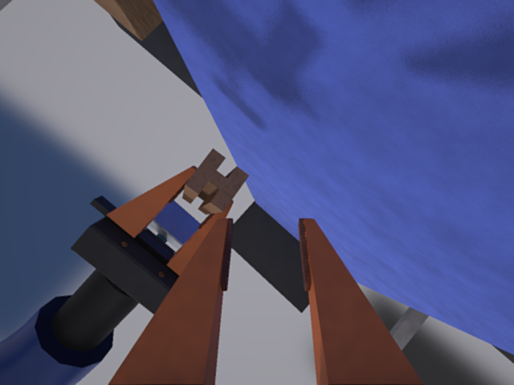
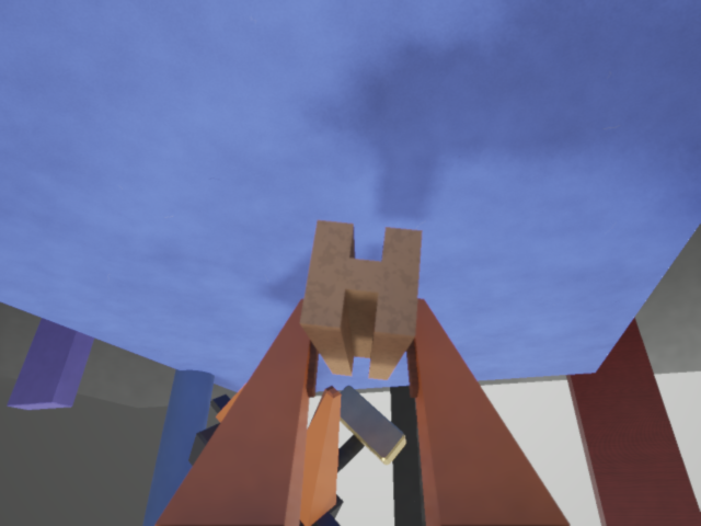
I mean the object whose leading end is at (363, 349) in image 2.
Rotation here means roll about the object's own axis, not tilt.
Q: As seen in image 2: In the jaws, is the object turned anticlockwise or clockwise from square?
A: Clockwise
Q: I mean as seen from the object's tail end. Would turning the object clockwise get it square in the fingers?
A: No
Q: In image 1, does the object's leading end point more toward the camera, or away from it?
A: Toward
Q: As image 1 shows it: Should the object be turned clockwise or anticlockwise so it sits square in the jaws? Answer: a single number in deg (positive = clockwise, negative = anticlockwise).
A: 6
